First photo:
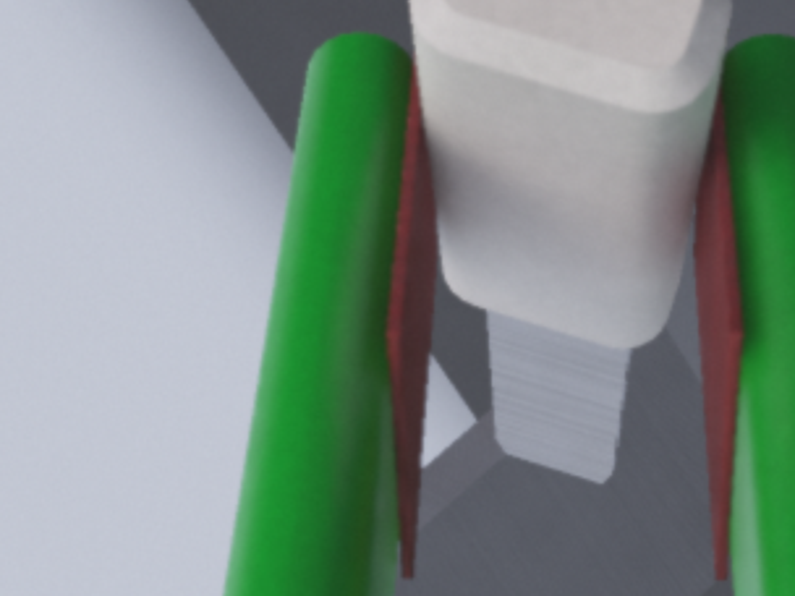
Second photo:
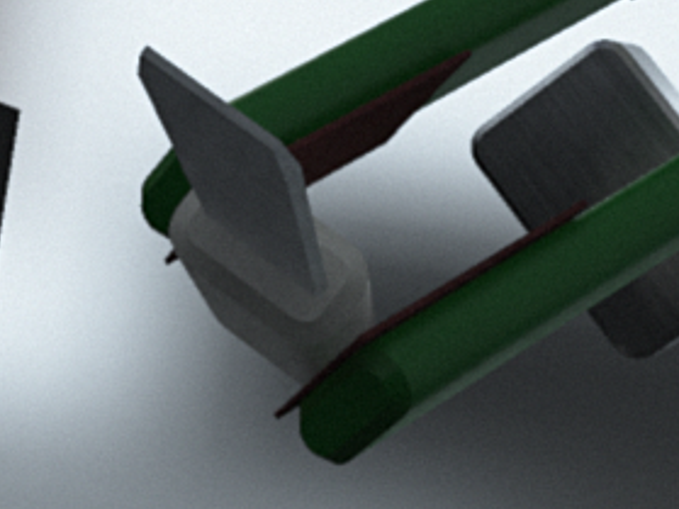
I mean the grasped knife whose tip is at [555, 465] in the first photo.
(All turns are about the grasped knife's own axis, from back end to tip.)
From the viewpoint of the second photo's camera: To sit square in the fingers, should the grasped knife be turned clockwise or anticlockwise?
clockwise
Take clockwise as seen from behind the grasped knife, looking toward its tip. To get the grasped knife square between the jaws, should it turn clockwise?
no
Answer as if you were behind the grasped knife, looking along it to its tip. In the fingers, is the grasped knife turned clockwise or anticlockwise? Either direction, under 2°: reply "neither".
clockwise
